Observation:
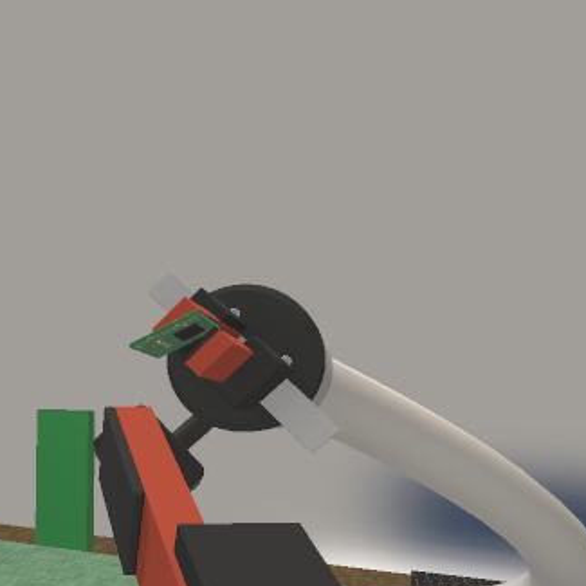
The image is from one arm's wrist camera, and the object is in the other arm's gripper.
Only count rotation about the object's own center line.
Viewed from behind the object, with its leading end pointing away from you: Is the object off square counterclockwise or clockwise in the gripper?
Counterclockwise
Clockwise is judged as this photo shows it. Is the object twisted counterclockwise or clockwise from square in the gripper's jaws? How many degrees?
Clockwise, 19°
